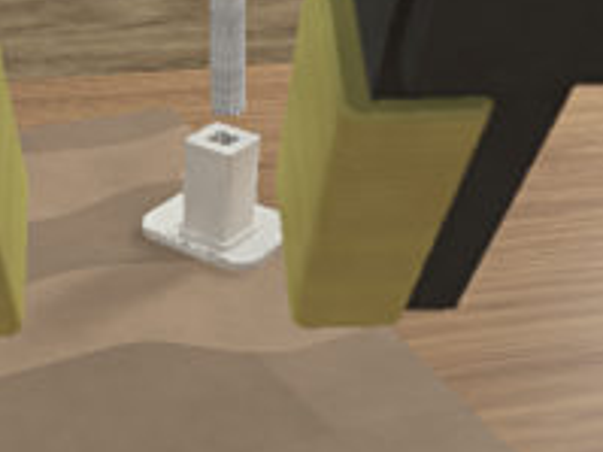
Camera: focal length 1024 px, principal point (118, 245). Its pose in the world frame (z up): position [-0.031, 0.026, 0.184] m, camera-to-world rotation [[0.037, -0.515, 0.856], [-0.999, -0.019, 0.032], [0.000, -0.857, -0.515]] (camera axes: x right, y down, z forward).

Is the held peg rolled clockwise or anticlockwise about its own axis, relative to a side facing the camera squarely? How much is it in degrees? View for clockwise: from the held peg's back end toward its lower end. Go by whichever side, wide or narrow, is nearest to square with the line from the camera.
Can't tell exactly from this view: probably between 82° clockwise and 27° clockwise. I'd look again from closer, or from another side.

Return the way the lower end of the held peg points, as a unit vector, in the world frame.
[-0.04, -0.06, -1.00]

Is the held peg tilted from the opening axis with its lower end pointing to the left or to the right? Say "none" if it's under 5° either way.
none

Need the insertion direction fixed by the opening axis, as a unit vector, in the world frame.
[0.00, 0.00, -1.00]

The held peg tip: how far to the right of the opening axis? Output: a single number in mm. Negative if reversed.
1.3

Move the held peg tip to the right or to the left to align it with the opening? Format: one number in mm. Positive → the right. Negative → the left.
-1.3

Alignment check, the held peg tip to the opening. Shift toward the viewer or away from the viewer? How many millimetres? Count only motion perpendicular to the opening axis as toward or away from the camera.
Unclear from this view: probably between 0.0 mm and 10.0 mm away. I'd look again from closer, or from another side.

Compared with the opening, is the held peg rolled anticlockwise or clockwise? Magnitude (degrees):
Can't tell exactly from this view: probably between 19° clockwise and 36° anticlockwise. I'd look again from closer, or from another side.

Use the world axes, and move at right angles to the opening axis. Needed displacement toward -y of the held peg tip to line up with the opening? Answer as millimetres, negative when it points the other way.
-1.0
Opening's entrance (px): (222, 138)
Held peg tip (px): (228, 112)
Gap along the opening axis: 11.0 mm
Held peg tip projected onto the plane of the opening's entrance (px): (226, 143)
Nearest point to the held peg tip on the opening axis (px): (224, 107)
